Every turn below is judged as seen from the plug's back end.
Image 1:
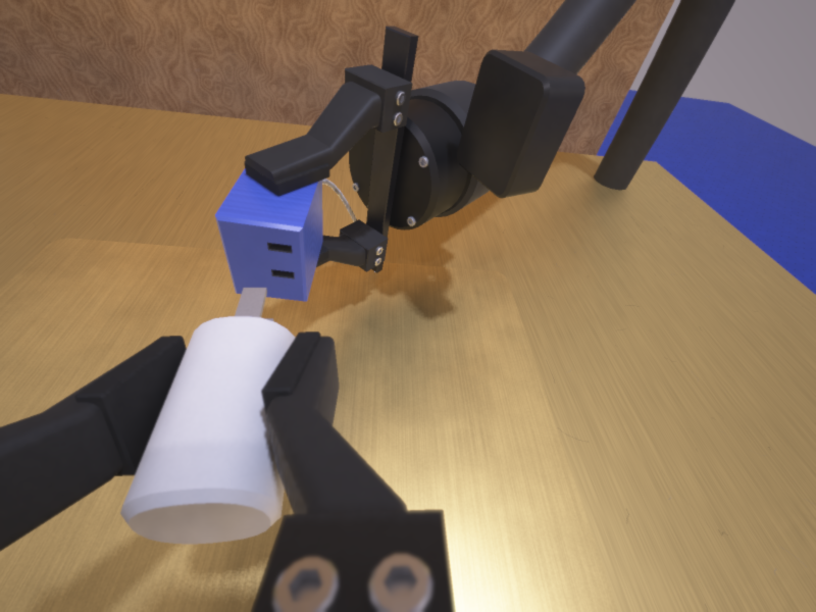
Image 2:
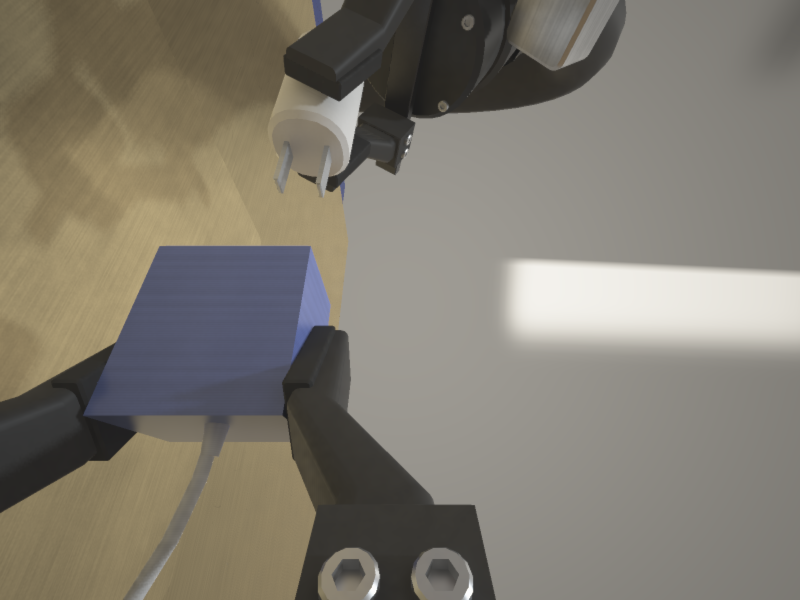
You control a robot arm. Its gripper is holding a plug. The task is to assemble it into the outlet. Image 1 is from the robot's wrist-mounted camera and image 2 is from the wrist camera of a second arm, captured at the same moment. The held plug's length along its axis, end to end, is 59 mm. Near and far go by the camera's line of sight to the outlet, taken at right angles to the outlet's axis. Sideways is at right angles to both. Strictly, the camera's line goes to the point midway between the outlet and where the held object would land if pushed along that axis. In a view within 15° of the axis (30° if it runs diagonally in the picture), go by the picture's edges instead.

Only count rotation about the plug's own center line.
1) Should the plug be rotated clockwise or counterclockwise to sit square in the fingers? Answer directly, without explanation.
Counterclockwise
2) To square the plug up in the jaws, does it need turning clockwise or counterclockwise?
Counterclockwise
